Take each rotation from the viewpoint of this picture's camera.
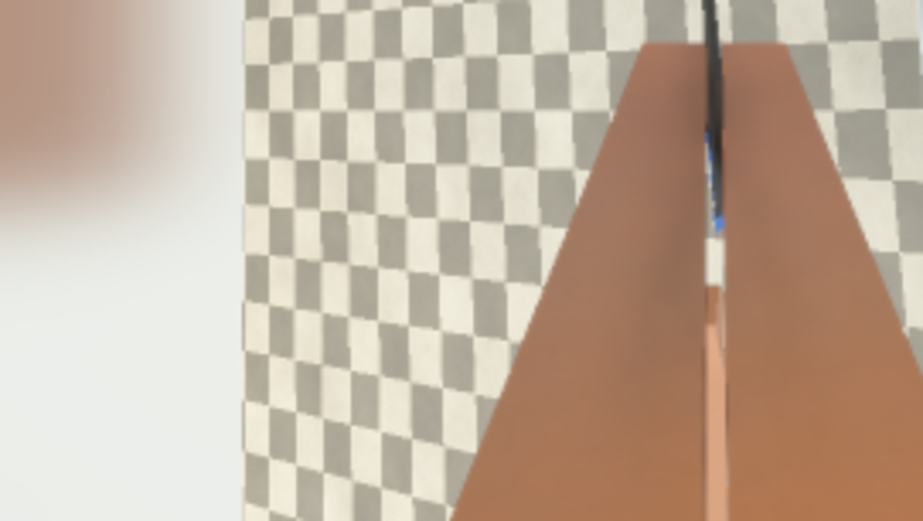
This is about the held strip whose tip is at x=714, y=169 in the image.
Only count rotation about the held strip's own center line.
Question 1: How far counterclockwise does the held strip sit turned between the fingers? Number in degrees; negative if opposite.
5
